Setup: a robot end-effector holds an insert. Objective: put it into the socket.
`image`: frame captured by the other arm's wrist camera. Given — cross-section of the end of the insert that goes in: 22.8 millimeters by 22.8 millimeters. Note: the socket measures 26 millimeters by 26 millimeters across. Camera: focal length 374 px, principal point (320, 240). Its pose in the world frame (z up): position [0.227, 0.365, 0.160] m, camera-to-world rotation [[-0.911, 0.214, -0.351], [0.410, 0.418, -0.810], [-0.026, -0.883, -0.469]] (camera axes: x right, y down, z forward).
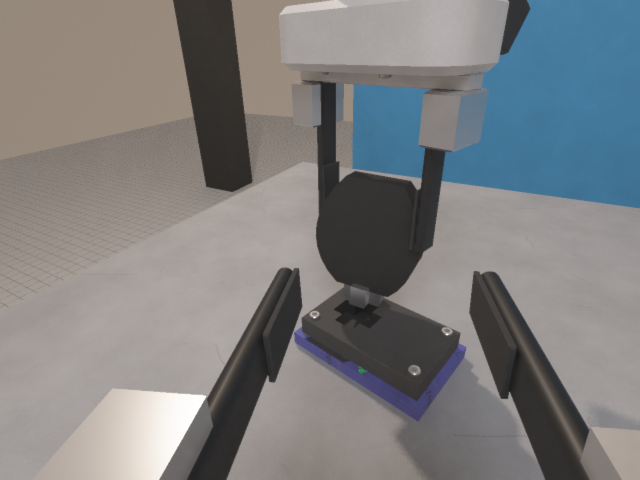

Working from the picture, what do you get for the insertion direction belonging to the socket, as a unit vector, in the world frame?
[0.00, 0.00, -1.00]
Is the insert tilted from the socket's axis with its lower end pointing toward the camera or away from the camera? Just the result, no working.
toward
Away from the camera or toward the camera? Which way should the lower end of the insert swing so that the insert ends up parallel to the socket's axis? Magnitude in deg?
away, 3°
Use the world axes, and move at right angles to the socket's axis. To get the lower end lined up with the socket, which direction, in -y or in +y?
+y
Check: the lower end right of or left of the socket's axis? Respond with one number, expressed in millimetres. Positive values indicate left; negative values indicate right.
-3.3
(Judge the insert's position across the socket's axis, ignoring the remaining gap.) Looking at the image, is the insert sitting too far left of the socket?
No
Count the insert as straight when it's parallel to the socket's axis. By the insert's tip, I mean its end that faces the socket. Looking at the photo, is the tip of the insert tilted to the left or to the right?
To the left.
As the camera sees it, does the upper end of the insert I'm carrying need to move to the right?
No
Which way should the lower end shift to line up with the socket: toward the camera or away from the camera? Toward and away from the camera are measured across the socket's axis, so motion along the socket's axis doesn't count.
toward
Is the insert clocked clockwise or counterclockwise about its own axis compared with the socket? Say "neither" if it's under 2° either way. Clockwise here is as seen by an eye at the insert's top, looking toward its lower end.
counterclockwise
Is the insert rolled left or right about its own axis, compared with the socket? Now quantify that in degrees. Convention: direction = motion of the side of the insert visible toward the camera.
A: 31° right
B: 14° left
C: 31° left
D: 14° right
D
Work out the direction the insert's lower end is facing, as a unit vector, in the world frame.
[0.10, 0.01, -1.00]
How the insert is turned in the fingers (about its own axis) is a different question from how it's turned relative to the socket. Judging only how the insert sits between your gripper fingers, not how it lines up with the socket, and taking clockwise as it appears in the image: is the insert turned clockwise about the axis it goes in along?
No
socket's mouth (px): (357, 313)
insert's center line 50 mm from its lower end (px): (373, 220)
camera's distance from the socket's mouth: 22.4 cm
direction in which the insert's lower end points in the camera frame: [-0.06, 0.90, 0.42]
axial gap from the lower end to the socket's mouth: 4.1 mm
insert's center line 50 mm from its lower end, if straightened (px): (366, 222)
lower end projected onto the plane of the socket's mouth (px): (363, 303)
